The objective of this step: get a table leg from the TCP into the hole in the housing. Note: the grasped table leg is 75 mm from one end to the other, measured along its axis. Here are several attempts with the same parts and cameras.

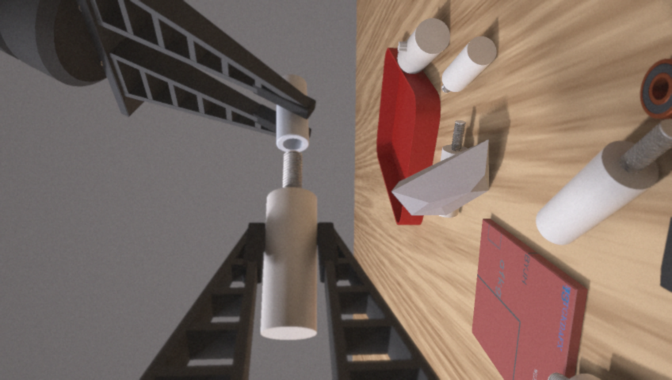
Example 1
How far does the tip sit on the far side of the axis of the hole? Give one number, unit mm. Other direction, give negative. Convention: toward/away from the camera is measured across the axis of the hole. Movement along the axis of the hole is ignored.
-4.4

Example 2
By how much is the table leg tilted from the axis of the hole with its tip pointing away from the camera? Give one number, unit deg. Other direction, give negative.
1

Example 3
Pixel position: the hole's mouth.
(292, 144)

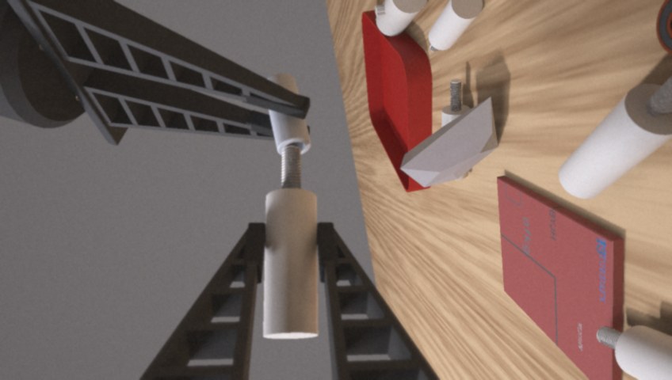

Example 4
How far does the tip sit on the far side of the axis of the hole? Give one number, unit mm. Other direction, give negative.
-0.5

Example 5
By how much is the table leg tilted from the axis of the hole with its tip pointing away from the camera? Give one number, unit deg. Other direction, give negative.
-3

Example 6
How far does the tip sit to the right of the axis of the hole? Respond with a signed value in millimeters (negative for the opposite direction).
-1.4

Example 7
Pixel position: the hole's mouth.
(294, 147)

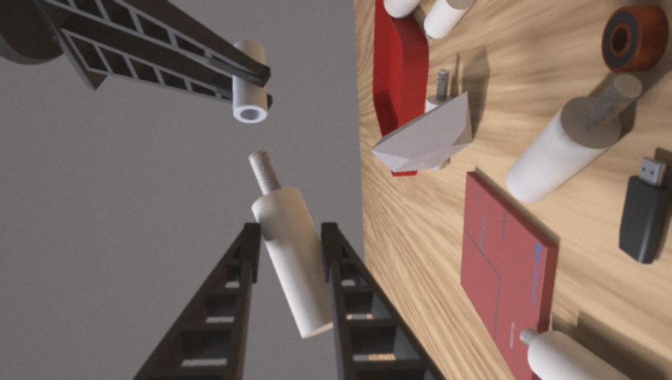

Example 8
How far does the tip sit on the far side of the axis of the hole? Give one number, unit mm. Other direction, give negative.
-0.6

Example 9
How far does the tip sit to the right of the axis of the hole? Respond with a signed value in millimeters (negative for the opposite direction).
2.3

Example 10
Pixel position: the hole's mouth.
(250, 114)

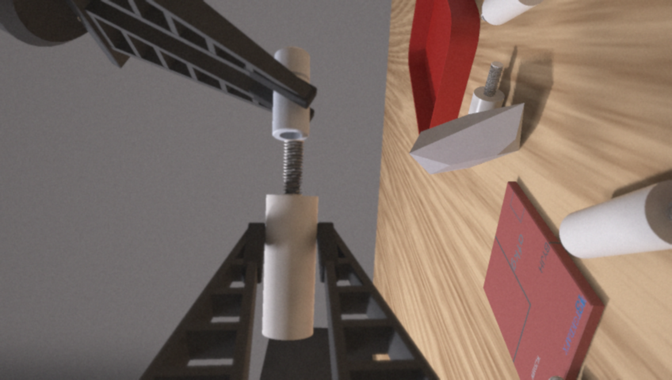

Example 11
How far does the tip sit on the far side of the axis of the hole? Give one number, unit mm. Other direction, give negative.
-0.1

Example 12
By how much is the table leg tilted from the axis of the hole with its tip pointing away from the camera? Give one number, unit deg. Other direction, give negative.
-12

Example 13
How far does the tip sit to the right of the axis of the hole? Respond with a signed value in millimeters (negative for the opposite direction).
1.4

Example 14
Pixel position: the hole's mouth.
(290, 135)

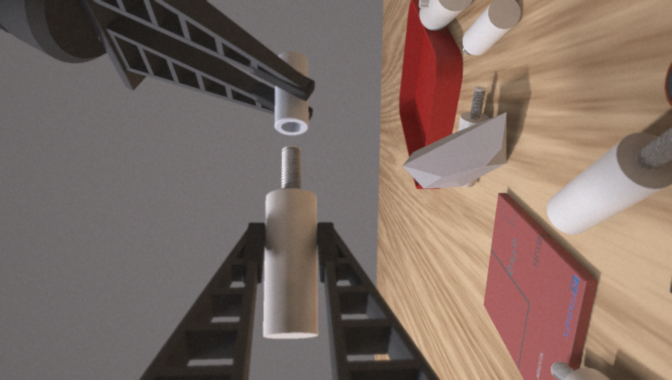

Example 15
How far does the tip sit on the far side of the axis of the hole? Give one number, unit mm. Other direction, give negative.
0.0

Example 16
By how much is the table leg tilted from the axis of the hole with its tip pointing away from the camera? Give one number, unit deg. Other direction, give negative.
0

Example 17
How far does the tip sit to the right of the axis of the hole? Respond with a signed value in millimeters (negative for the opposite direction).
0.0

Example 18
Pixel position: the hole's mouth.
(291, 127)

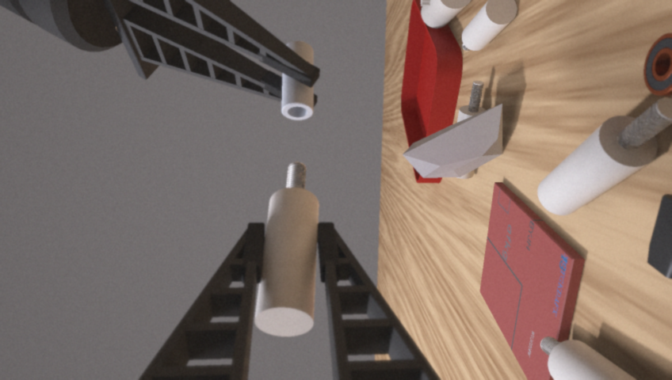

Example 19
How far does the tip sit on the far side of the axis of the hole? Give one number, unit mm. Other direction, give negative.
4.6

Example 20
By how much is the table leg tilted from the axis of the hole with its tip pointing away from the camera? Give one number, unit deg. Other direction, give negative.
21

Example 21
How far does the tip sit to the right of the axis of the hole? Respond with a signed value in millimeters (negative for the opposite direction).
0.2

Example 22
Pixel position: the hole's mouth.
(297, 112)

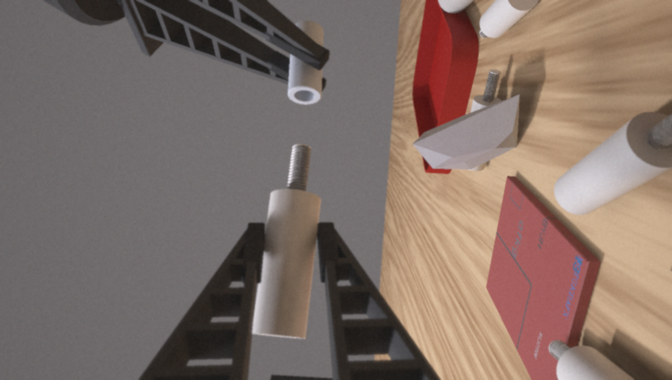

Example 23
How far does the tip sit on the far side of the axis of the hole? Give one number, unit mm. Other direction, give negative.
0.4

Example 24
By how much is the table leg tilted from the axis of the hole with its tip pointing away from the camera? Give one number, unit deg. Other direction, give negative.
-3

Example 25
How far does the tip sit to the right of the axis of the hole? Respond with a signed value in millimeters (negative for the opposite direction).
0.0

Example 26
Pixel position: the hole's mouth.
(304, 96)

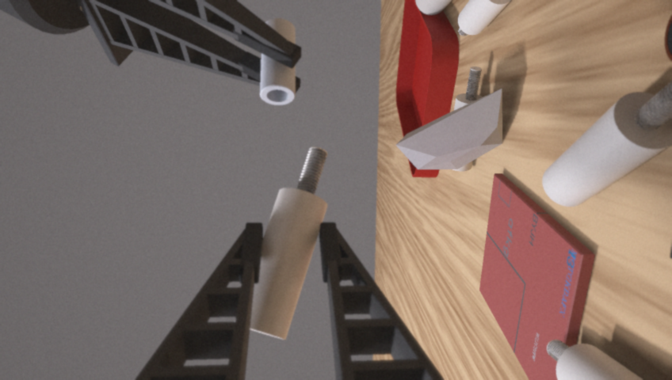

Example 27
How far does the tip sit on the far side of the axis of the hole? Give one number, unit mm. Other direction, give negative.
8.6

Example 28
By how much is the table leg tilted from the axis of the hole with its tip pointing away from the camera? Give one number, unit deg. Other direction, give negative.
-4

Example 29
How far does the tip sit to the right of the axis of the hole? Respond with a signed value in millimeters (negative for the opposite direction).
16.9

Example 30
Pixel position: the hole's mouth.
(277, 96)
